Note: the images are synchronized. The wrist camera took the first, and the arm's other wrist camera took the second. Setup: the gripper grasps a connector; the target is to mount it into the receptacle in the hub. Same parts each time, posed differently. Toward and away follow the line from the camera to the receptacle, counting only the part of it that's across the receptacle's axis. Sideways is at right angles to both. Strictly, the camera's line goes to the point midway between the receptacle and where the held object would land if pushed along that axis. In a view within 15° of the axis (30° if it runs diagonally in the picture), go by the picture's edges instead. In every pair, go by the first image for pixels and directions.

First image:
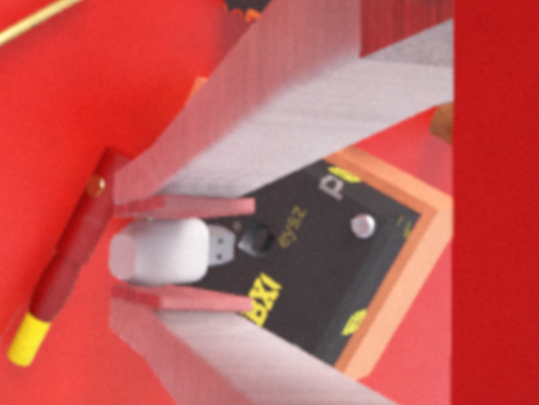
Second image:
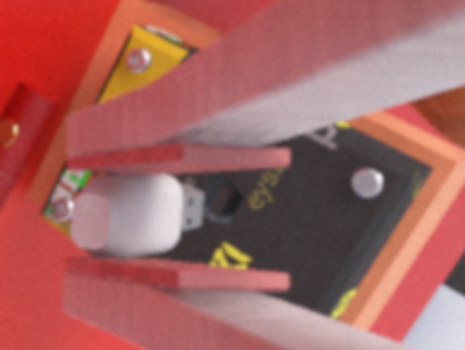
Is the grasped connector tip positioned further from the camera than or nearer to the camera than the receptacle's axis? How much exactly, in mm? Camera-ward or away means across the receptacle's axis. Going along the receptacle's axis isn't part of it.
nearer, 0.1 mm

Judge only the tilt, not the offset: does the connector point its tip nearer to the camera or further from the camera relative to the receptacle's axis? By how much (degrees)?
0°

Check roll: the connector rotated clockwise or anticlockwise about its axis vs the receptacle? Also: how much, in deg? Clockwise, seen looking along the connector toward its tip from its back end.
anticlockwise, 24°

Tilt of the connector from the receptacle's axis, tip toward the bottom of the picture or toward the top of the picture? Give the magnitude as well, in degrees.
0°

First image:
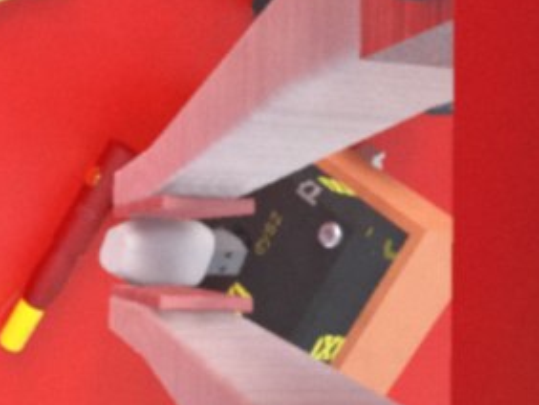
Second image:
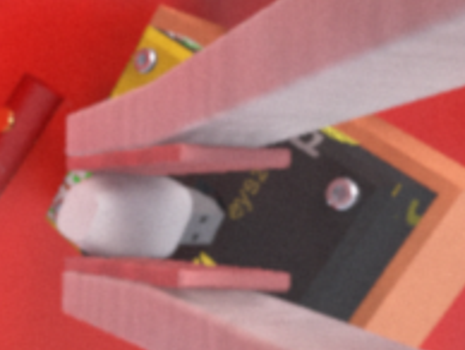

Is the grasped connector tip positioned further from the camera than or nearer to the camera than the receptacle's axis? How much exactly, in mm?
nearer, 3.3 mm

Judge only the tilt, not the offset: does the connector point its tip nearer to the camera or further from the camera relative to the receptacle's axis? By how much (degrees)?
further, 5°

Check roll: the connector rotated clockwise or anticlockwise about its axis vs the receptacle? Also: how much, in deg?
anticlockwise, 6°

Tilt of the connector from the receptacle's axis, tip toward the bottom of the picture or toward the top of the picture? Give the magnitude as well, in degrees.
up, 3°

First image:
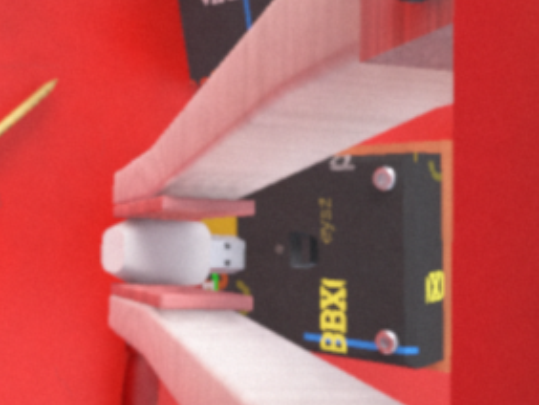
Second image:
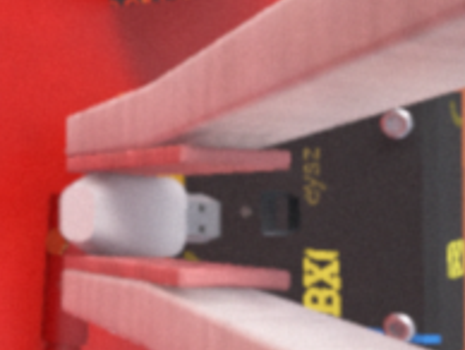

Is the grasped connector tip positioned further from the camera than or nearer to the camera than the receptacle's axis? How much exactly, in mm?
further, 3.8 mm

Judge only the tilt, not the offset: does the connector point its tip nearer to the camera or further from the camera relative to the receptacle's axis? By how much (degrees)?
nearer, 1°

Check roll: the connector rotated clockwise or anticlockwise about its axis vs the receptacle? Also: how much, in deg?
anticlockwise, 1°

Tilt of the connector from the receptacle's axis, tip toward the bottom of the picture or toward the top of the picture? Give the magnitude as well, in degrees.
down, 6°

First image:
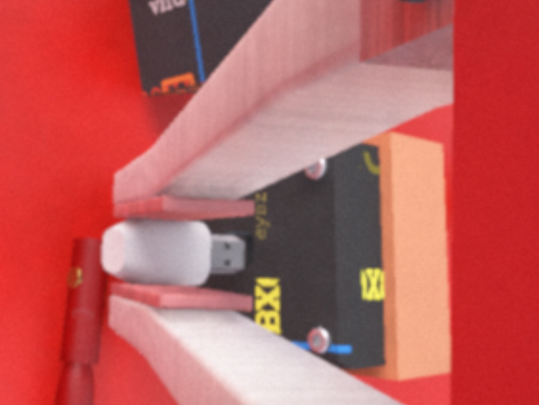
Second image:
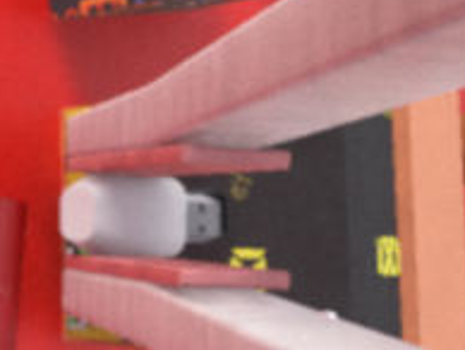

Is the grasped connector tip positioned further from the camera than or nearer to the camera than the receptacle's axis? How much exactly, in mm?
nearer, 1.2 mm

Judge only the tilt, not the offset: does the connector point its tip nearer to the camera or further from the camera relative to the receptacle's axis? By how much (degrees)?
0°

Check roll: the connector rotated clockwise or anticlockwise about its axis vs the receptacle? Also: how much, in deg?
clockwise, 3°

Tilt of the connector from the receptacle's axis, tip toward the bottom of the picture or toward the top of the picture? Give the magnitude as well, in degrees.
0°

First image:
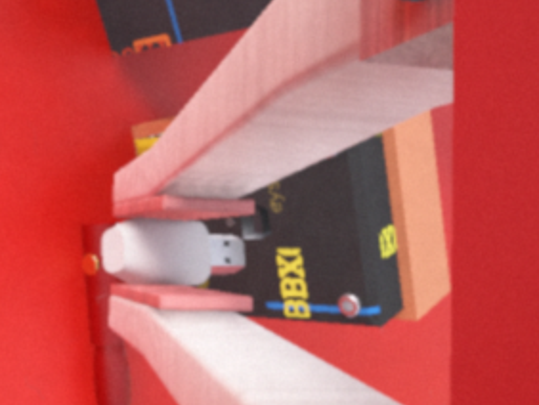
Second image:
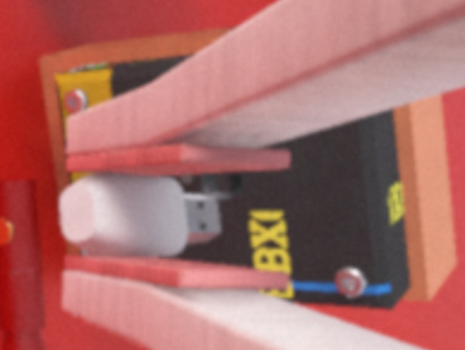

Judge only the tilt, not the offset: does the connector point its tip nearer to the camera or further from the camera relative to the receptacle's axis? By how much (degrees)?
nearer, 1°

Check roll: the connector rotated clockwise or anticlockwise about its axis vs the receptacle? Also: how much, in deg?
anticlockwise, 8°

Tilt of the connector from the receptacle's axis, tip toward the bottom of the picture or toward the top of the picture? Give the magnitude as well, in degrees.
down, 18°
